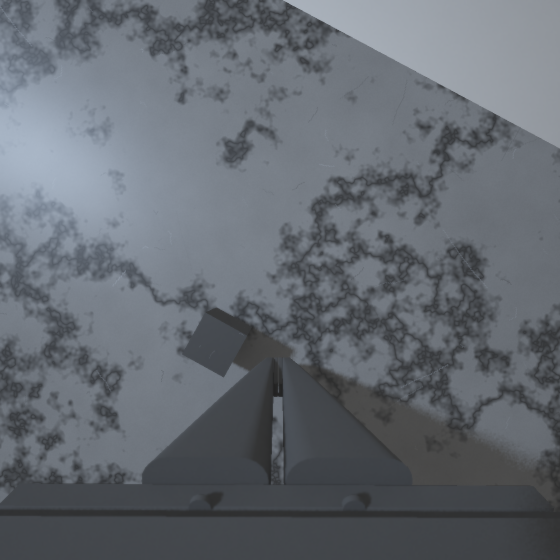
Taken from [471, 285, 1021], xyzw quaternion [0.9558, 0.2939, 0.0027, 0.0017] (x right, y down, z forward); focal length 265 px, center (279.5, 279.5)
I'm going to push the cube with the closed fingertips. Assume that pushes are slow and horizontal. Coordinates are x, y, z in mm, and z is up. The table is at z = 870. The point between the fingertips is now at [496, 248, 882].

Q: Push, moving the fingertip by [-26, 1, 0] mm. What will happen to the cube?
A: It slides, and turns counterclockwise by about 25° (seen from above).

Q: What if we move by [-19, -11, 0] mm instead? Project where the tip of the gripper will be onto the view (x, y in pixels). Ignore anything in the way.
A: [235, 360]
